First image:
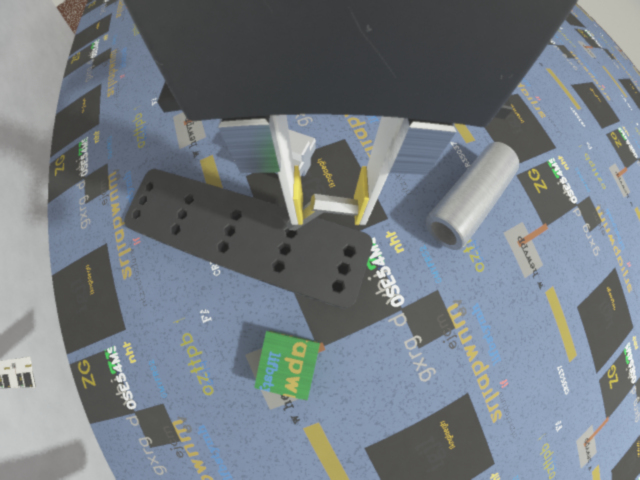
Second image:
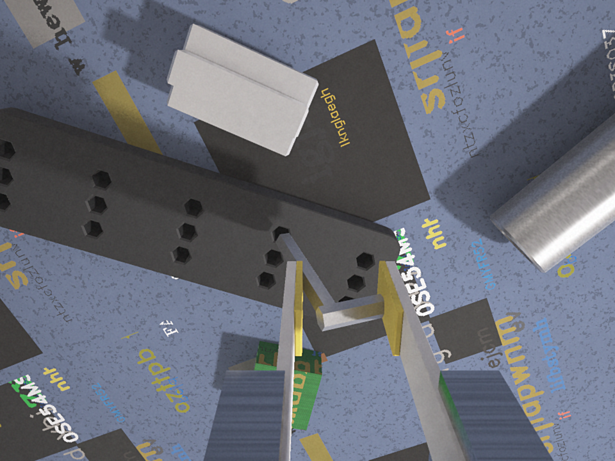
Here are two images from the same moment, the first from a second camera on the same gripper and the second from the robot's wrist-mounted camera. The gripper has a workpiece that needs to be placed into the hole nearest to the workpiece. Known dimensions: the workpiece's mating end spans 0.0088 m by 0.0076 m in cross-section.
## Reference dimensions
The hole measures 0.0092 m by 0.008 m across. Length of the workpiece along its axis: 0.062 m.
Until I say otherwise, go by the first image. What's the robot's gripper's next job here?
Tilt the workpiece's rear end 17 degrees left and 13 degrees away from the camera, pivoting on its tip. Roll it 19 degrees clockwise, as seen from its rear end. Shift the workpiece 3 mm left and 1 mm towards the camera. Then guide it straight in.
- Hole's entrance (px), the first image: [290, 232]
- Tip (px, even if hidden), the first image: [292, 224]
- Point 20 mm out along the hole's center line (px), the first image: [287, 222]
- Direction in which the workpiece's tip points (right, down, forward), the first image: [-0.37, 0.13, 0.92]
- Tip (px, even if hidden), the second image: [284, 240]
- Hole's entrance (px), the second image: [281, 235]
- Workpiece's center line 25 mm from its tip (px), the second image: [301, 268]
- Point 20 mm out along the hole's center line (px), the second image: [278, 252]
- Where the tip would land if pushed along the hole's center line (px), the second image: [285, 231]
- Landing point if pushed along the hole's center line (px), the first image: [293, 229]
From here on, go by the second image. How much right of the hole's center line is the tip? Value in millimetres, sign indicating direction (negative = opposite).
2
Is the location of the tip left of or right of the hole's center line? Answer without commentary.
Right
